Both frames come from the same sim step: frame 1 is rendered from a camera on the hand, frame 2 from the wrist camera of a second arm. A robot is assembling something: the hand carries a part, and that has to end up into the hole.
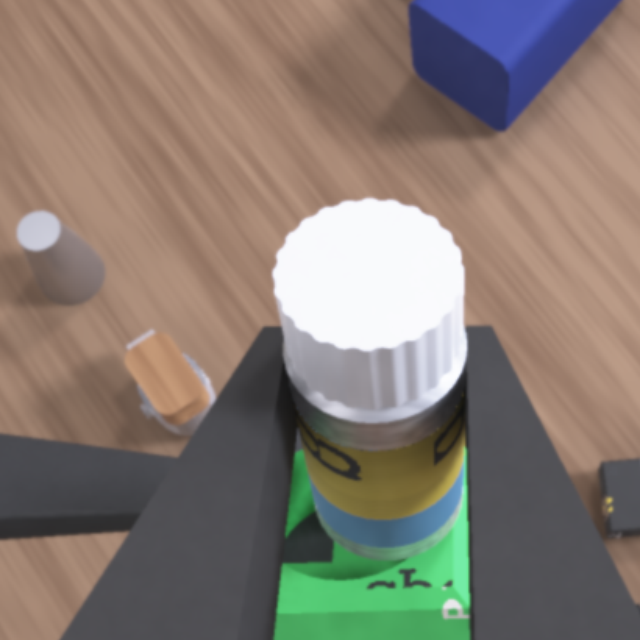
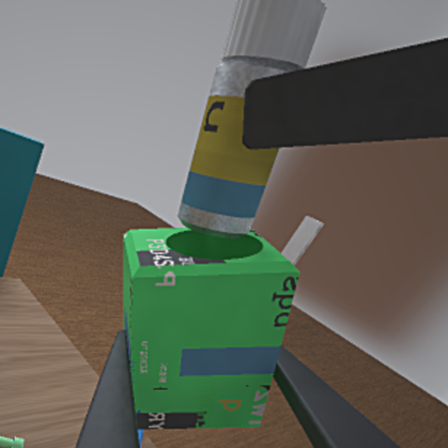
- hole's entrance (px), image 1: (348, 504)
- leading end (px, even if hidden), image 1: (389, 498)
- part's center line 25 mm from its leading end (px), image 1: (381, 411)
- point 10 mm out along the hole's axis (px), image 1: (340, 461)
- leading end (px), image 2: (210, 229)
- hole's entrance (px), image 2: (212, 242)
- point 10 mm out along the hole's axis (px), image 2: (217, 208)
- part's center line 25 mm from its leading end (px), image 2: (238, 140)
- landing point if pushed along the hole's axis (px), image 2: (210, 235)
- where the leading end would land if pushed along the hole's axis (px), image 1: (390, 506)

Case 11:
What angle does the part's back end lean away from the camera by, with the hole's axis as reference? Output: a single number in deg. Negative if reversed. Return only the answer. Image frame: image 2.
6

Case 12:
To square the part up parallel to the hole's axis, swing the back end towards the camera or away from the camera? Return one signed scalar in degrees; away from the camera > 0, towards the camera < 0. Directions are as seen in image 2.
-6

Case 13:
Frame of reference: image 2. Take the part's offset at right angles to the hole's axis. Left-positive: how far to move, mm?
-1.0 mm

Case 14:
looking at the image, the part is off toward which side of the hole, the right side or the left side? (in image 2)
the left side

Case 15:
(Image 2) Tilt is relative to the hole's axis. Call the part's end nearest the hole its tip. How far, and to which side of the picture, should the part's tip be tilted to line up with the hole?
10° to the right

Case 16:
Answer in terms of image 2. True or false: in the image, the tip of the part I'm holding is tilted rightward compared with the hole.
False

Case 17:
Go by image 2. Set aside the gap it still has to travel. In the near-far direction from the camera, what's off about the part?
It's too far from the camera.

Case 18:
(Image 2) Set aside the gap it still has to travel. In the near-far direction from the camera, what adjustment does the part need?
Move it nearer the camera.

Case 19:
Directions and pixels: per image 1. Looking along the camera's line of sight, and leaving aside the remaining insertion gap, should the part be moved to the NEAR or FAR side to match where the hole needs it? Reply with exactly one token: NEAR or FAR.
FAR

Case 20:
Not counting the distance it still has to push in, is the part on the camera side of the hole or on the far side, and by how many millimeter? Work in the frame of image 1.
On the camera side, 1.9 mm.
